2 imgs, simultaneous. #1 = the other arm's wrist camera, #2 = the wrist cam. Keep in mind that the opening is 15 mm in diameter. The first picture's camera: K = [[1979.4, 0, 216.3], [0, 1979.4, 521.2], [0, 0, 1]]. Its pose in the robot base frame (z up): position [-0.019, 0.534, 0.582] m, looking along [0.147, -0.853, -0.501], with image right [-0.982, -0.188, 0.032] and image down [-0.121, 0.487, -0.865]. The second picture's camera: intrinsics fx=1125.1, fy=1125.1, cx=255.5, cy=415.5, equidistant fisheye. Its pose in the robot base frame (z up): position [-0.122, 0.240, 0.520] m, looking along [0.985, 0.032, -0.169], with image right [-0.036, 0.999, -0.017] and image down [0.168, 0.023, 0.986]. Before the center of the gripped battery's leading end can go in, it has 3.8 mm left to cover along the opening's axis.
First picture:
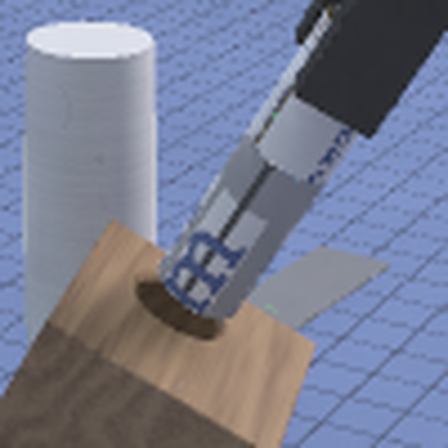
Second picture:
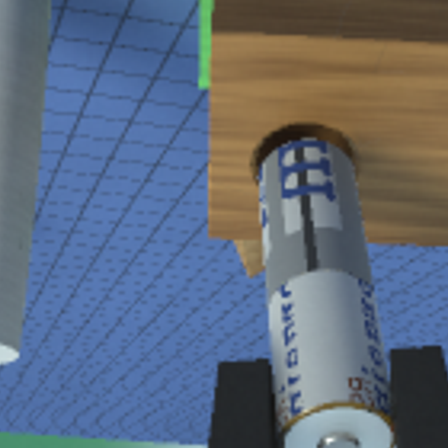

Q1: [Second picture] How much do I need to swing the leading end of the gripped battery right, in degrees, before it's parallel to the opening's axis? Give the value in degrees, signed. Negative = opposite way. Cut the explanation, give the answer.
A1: 3
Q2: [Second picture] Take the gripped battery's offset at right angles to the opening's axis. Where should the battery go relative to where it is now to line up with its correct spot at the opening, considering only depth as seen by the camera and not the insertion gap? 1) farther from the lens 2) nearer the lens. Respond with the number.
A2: 1
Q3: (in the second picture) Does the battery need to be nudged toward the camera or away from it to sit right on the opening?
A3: Away from it
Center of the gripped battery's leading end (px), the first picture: [197, 290]
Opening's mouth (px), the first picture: [180, 305]
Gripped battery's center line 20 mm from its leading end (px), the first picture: [262, 193]
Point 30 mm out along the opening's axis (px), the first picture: [275, 153]
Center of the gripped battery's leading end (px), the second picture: [306, 176]
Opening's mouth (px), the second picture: [305, 165]
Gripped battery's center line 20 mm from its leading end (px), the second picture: [317, 268]
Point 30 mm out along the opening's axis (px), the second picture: [312, 309]
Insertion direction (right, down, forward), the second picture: [0.00, -0.79, 0.61]
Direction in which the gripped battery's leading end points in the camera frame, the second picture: [-0.05, -0.78, 0.63]
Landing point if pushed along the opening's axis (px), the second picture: [305, 160]
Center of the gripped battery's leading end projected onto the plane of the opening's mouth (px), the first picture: [185, 308]
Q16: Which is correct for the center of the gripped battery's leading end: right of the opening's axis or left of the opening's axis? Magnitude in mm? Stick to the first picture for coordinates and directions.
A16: 1.0 mm right
